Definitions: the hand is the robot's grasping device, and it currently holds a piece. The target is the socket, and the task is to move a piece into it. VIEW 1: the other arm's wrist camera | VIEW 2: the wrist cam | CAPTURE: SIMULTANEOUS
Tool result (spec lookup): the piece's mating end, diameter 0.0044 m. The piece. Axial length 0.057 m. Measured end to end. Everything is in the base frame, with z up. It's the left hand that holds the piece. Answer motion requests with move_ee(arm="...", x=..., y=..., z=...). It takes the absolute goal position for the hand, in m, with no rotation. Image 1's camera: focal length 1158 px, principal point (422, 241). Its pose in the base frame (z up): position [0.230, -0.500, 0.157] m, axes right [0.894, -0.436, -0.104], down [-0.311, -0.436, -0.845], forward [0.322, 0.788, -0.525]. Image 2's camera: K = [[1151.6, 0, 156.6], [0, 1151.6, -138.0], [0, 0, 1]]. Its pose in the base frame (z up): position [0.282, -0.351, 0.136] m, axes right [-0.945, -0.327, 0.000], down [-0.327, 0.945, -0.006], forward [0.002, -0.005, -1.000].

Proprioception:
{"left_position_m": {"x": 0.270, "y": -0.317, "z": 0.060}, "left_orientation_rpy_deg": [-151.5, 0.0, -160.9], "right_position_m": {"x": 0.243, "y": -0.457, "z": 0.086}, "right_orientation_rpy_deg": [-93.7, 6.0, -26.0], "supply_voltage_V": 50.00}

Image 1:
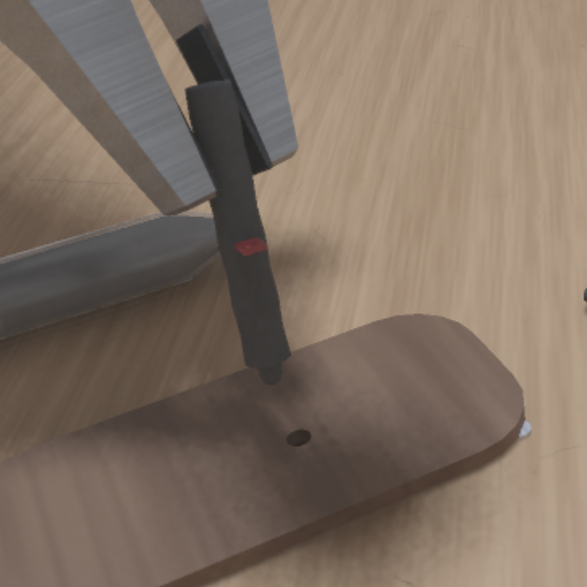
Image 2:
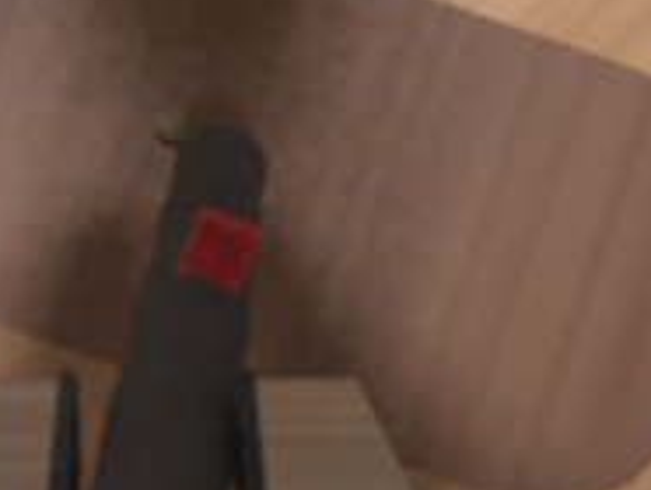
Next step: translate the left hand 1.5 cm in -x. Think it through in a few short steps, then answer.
Now at {"x": 0.270, "y": -0.317, "z": 0.060}
Move by {"x": -0.015, "y": 0.000, "z": 0.000}
x: 0.270 - 0.015 = 0.255
y: -0.317 + 0.000 = -0.317
z: 0.060 + 0.000 = 0.060
=> move_ee(arm="left", x=0.255, y=-0.317, z=0.060)
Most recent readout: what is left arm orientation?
[-151.5, 0.0, -160.9]
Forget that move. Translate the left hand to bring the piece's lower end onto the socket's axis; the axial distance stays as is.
move_ee(arm="left", x=0.273, y=-0.313, z=0.060)
